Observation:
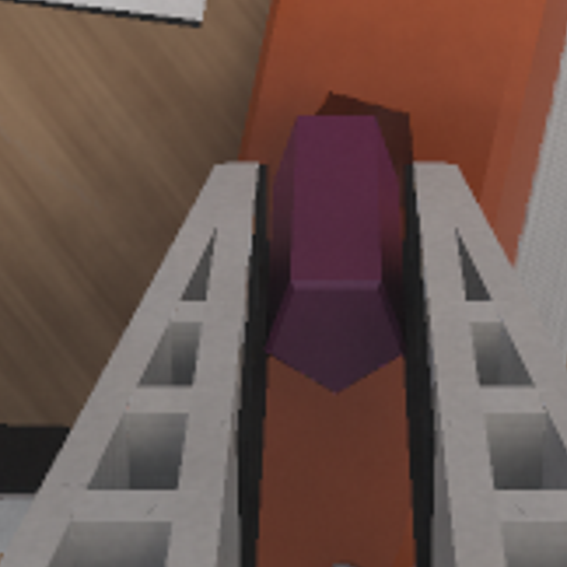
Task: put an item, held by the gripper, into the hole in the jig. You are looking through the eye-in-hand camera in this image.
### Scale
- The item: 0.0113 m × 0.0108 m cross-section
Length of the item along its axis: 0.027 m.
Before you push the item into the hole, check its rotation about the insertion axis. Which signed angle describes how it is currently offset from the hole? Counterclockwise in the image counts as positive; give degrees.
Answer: +8°

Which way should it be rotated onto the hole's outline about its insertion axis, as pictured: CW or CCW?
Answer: CW

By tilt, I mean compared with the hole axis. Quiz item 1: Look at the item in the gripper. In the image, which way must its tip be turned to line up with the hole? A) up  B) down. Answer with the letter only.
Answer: B

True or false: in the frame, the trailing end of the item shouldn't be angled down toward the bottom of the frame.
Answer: True

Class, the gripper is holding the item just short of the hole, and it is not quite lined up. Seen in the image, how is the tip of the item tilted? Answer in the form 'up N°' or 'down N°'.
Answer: up 29°

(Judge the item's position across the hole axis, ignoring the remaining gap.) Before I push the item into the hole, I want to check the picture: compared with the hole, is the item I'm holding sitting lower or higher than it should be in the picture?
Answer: higher

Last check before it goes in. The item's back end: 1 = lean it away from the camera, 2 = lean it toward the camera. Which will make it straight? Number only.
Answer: 1

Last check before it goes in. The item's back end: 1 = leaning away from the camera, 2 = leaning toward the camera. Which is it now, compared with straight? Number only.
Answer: 2

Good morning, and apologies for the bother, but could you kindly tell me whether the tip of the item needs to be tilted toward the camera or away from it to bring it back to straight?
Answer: Toward
